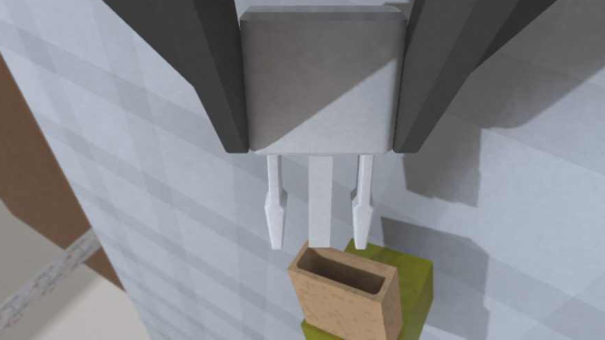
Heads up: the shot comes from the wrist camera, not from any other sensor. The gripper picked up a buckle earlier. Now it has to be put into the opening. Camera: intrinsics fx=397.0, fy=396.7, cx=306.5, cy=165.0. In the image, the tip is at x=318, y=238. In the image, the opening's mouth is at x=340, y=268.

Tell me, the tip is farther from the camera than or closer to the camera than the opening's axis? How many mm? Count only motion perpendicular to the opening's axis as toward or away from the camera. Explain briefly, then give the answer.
Tip at x=318, y=238, opening at x=340, y=268
Gap along the axis ≈ 15.5 mm
Pushed straight in, it lands at x=331, y=284
Its miss has a component of 13.5 px closer to the camera
Scale that way ≈ 3.61 px/mm
Offset = 13.5 / 3.61 = 3.7 mm
Answer: 3.7 mm closer
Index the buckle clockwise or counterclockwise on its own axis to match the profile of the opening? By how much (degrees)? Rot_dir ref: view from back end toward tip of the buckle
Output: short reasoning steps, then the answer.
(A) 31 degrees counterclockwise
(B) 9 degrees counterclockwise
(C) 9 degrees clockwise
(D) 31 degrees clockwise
Across its tip, its midline runs from x=273, y=238 to x=364, y=238
Matched to the opening, that would run from x=281, y=224 to x=360, y=254
So it's rolled about 31° counterclockwise
Answer: D
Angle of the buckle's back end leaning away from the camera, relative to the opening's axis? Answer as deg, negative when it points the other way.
7
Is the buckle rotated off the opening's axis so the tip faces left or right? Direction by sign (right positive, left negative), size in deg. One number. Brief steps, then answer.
Tip at x=318, y=238
30 mm back along its center line: x=321, y=96
If it were straight, that would be at x=284, y=110
The difference has a component of 39.9 px right
At about 6.19 px/mm, that's 39.9 / 6.19 = 6.4 mm
Its back end leans asin(6.4 / 30) = 12° that way, so its tip points left
Answer: -12
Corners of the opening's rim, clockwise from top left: x=308, y=245, x=389, y=270, x=377, y=296, x=294, y=266
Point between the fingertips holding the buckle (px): x=320, y=132
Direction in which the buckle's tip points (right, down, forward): [0.00, 0.88, 0.48]
